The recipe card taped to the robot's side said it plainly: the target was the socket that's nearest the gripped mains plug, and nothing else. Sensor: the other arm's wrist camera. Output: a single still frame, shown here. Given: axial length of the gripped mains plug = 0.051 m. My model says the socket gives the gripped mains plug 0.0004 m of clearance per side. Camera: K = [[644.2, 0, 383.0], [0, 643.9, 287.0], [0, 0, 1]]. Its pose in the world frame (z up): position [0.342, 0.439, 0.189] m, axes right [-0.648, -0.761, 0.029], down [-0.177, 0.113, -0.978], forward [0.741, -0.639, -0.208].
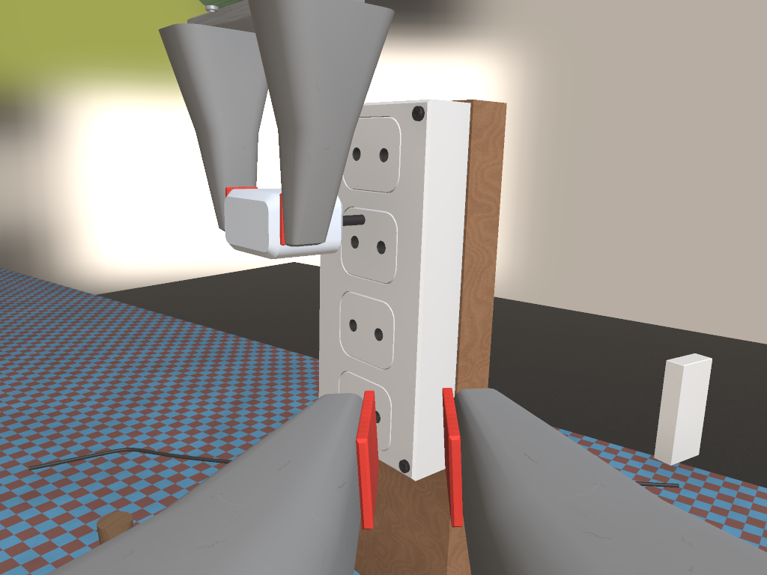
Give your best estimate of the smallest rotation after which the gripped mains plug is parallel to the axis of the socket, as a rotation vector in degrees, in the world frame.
[0, 0, 0]

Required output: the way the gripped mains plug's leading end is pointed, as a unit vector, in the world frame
[0.00, -1.00, 0.00]

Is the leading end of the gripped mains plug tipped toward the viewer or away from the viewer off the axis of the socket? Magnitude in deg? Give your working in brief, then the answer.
If it were straight, the gripped mains plug would be seen about 53° from end-on
It's seen about 53° from end-on
Its tail end leans 53 - 53 = 0°
=> 0°

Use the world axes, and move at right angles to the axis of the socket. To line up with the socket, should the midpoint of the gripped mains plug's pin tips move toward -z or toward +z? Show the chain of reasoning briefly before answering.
Move toward the bottom of the picture ≈ 12.6 mm, along [-0.16, 0.00, -0.99]
Move away from the viewer ≈ 1.7 mm, along [0.99, 0.00, -0.16]
z: 12.6 × -0.99 + 1.7 × -0.16 = -12.7 mm
=> -z

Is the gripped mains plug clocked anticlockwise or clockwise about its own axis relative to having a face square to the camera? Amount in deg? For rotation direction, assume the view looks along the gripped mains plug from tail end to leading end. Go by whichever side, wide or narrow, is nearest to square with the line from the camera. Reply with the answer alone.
Clockwise, 7°
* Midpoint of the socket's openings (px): (367, 244)
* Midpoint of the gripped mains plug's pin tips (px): (349, 217)
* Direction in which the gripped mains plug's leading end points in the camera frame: [0.76, -0.11, 0.64]
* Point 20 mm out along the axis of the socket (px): (331, 248)
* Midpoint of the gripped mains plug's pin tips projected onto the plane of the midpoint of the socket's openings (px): (367, 216)
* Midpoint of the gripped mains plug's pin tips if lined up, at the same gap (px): (349, 246)
